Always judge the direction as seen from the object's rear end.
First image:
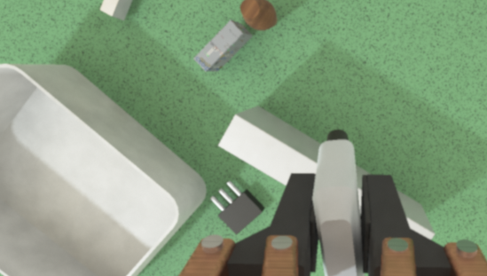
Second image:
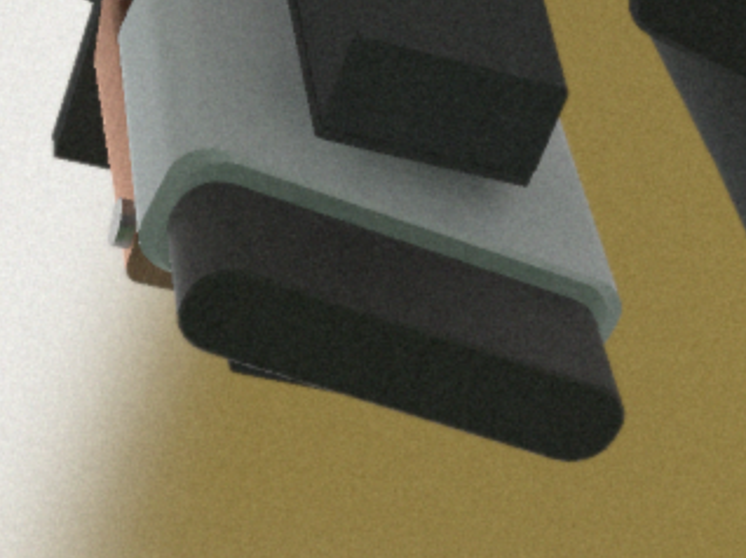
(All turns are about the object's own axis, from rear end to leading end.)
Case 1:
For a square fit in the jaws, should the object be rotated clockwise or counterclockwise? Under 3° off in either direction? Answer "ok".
clockwise
